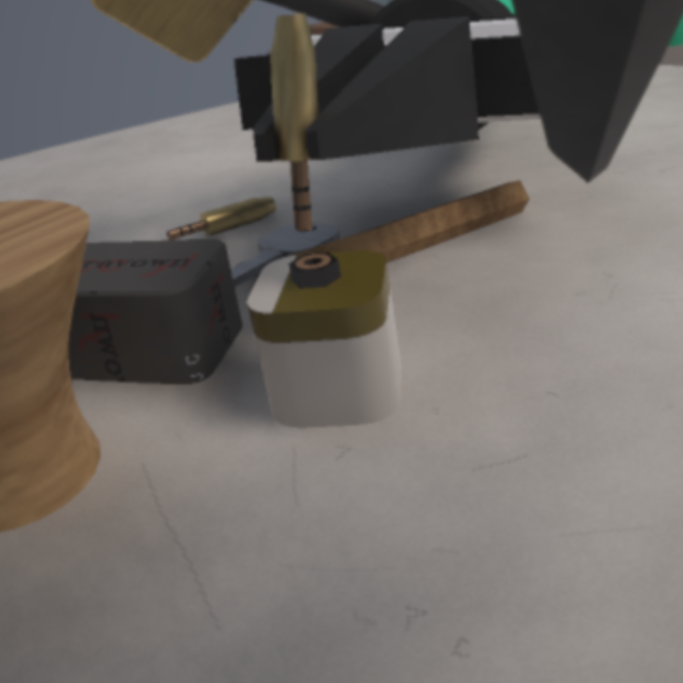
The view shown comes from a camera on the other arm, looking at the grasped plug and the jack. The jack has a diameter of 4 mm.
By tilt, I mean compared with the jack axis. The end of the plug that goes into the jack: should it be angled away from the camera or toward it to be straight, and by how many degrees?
Away from the camera, 5.6°

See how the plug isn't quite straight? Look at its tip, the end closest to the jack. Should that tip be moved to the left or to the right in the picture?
Right

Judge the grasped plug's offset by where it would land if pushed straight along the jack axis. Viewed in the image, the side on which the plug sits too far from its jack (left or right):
Left
